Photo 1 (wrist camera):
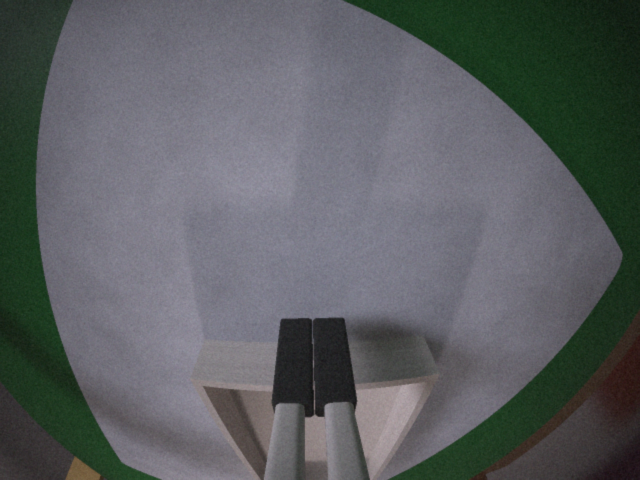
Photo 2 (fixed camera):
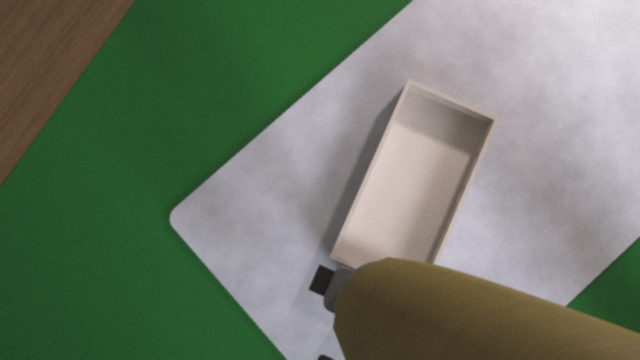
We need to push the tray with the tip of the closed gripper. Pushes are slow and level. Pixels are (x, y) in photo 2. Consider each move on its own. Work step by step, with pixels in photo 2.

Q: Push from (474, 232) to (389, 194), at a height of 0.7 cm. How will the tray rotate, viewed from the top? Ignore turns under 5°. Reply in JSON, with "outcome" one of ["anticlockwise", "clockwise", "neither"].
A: Center of mass: (413, 188)
Looking along the push, its line passes 1.5 cm left of the center of mass.
Pushing on the left turns it clockwise.
Answer: {"outcome": "clockwise"}

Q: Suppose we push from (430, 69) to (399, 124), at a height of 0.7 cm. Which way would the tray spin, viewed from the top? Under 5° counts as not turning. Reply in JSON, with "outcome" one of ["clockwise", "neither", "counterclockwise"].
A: Center of mass: (413, 188)
Looking along the push, its line passes 4.1 cm right of the center of mass.
Pushing on the right turns it counterclockwise.
Answer: {"outcome": "counterclockwise"}

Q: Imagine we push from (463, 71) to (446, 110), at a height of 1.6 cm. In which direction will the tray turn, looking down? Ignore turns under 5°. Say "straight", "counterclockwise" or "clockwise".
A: Center of mass: (413, 188)
Looking along the push, its line passes 0.2 cm right of the center of mass.
That leaves almost no lever to turn it.
Answer: straight
